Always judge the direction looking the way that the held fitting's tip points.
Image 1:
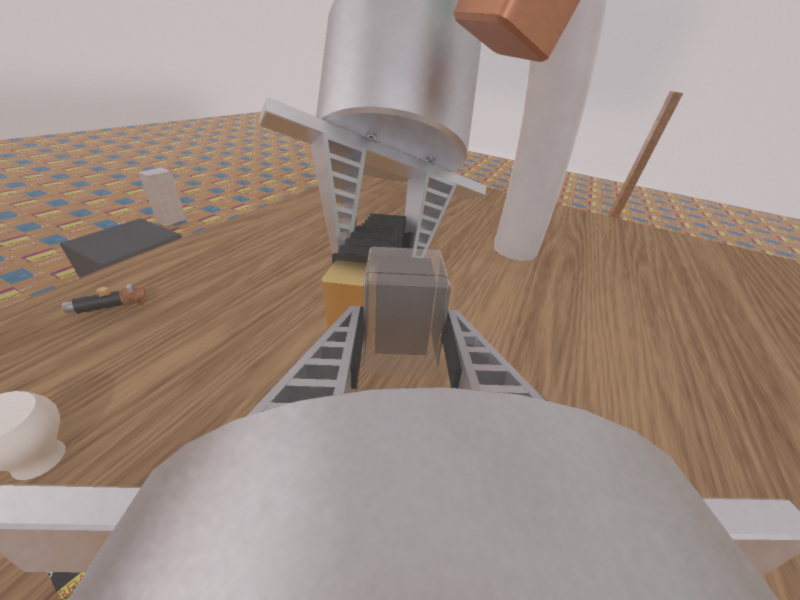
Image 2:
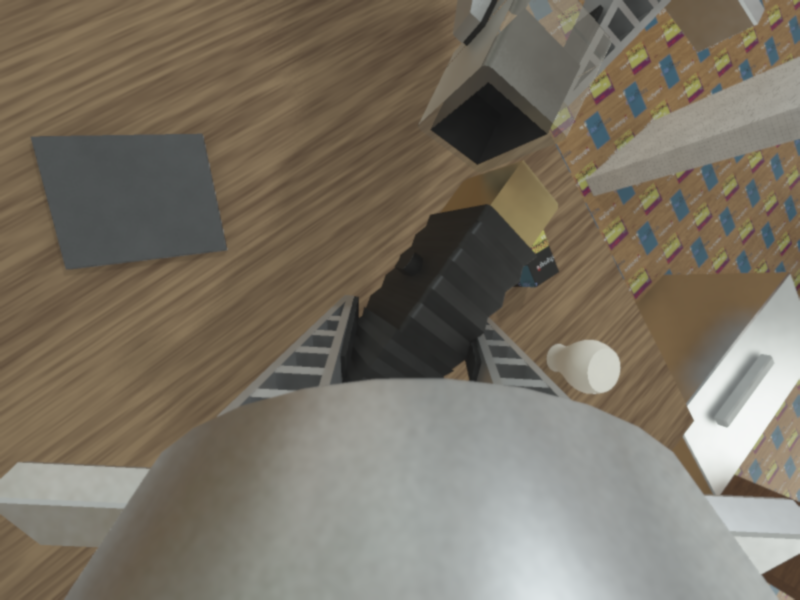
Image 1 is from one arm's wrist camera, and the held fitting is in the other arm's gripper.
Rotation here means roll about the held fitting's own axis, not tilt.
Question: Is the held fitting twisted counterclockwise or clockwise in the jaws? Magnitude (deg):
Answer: Clockwise, 24°

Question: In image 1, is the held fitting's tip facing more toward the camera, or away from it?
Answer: Toward

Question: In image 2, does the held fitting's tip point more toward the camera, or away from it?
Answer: Away
